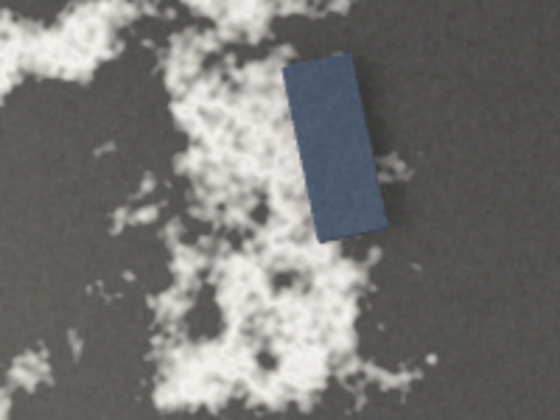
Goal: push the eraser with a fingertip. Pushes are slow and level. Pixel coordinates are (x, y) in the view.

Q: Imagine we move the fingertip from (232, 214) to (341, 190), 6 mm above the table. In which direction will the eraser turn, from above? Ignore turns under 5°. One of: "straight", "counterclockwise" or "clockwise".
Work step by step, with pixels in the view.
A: In the view, it goes mostly right.
The center of mass is at (335, 148).
The push's line passes below the center of mass.
Pushing right, below the center of mass, turns it counterclockwise.
Answer: counterclockwise
